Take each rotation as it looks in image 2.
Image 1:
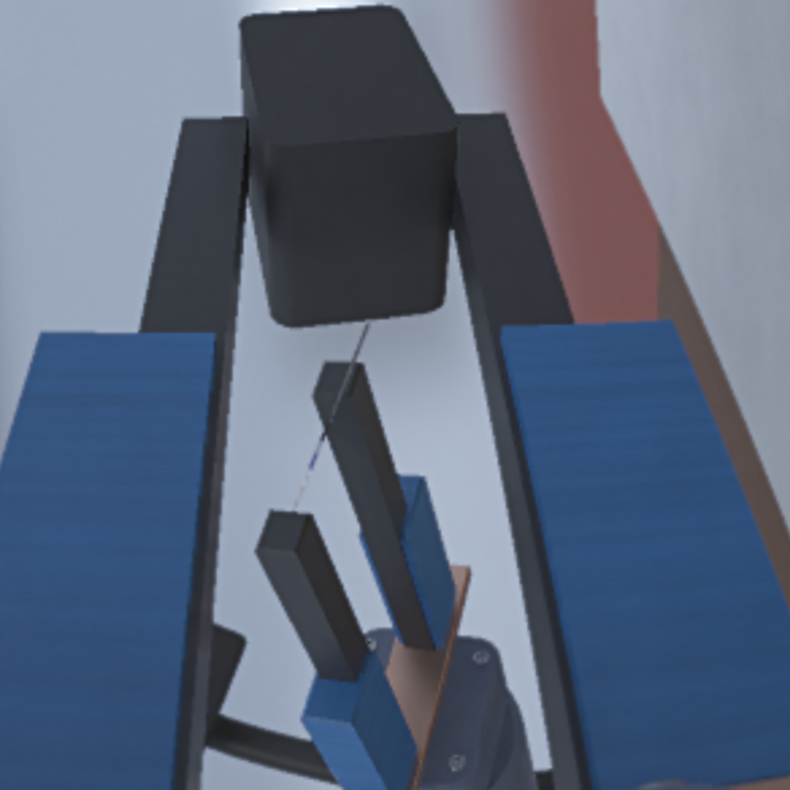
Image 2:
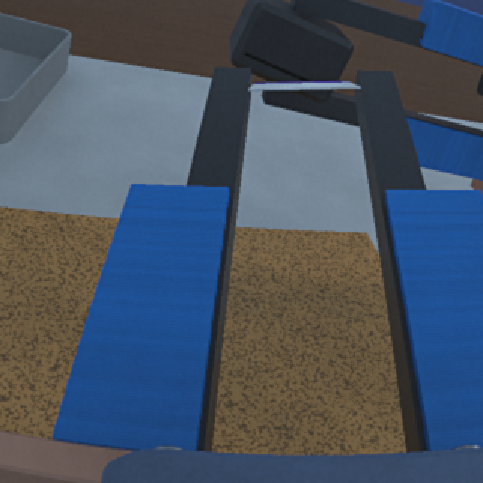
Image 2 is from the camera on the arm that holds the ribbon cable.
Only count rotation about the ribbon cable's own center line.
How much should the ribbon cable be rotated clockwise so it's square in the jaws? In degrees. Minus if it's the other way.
2
